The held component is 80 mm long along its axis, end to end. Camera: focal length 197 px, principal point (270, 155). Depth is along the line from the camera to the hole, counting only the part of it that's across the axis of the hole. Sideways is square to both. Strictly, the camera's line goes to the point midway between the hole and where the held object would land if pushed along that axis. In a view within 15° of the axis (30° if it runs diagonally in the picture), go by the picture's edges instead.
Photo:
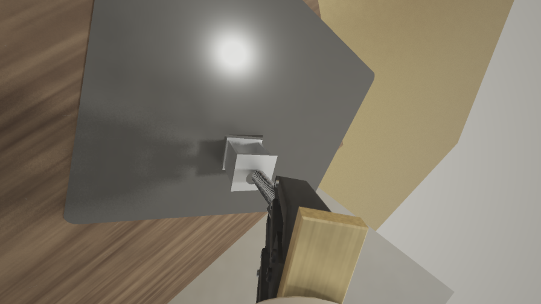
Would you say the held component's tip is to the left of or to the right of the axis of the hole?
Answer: Right
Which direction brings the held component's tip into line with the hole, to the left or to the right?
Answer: Left
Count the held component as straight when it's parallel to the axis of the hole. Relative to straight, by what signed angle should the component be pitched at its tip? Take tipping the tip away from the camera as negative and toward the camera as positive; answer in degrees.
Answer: +10.1°
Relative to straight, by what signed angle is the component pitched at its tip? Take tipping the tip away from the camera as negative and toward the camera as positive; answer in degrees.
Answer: -10.1°
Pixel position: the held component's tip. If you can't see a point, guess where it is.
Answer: (258, 176)
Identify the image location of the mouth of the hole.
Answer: (253, 178)
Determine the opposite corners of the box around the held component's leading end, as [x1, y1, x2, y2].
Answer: [251, 170, 264, 182]
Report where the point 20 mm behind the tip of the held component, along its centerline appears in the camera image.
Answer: (264, 183)
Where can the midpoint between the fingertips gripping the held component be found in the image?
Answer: (279, 200)
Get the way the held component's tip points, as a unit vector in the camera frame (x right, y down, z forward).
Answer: [-0.35, -0.28, 0.89]
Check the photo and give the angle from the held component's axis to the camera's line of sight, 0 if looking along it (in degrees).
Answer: 28.8
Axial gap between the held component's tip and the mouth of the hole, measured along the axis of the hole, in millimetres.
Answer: 2 mm
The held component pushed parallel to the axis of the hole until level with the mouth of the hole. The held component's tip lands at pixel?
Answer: (257, 175)
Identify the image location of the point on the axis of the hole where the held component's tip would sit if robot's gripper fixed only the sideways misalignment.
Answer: (253, 179)
